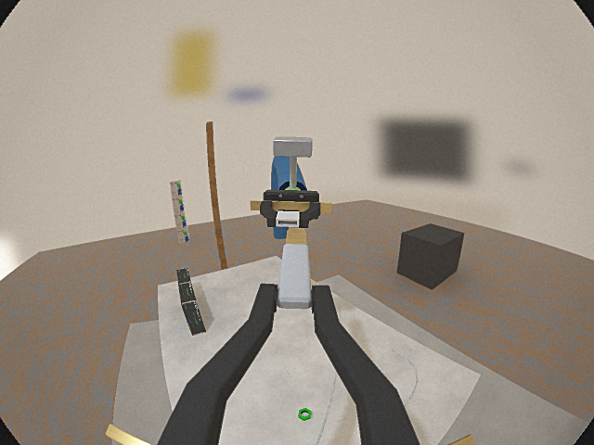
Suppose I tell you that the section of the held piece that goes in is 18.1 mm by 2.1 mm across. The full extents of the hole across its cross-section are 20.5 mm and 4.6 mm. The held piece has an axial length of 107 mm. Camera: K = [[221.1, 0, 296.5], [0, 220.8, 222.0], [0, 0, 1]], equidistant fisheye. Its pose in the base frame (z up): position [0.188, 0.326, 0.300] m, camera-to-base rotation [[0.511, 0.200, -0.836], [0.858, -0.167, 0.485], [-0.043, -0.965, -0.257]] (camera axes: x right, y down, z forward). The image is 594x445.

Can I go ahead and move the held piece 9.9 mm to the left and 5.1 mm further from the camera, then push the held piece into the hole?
Yes. It's already straight, so go ahead.

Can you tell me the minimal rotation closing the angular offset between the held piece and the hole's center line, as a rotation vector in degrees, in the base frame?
[0, 0, 0]

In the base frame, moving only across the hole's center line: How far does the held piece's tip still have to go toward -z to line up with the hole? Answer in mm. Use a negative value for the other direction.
3.8

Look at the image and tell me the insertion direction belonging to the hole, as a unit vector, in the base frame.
[-0.84, 0.52, 0.14]

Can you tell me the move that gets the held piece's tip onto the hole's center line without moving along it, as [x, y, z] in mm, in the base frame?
[-5.9, -8.6, -3.8]
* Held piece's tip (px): (296, 228)
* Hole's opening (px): (287, 223)
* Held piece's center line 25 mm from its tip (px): (296, 240)
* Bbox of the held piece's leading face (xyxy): [289, 227, 303, 229]
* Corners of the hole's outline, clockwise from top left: (278, 220), (296, 221), (296, 225), (278, 224)
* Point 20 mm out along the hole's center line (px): (286, 230)
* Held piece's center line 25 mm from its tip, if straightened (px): (296, 240)
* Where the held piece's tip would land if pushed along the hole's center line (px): (296, 219)
